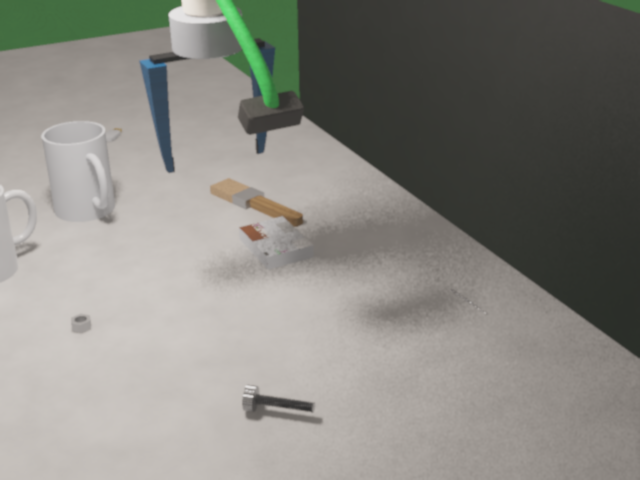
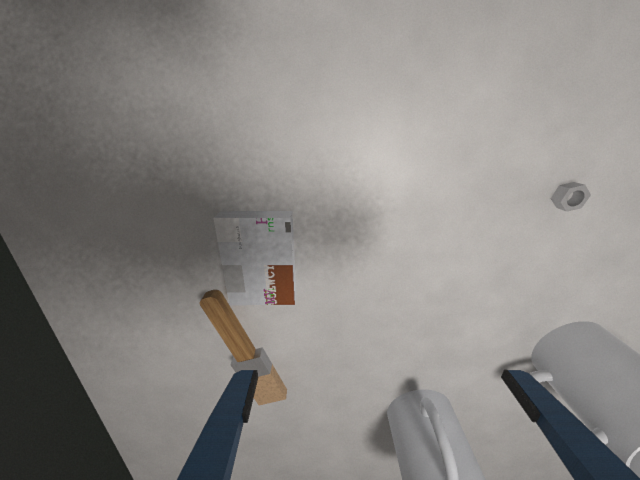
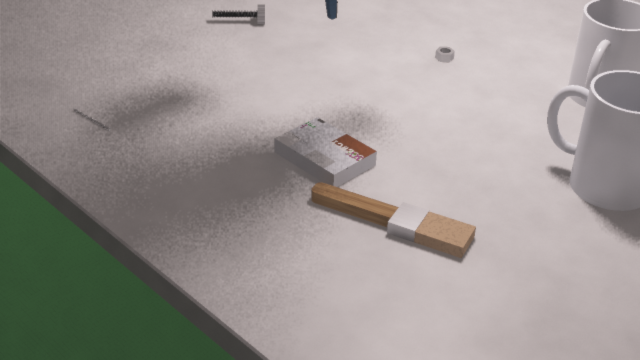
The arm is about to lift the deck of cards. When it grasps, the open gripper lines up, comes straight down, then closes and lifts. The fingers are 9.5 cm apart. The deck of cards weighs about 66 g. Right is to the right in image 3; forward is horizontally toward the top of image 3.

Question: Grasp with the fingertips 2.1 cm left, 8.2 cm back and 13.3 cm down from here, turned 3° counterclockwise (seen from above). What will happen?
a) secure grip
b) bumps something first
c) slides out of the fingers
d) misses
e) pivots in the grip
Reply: a
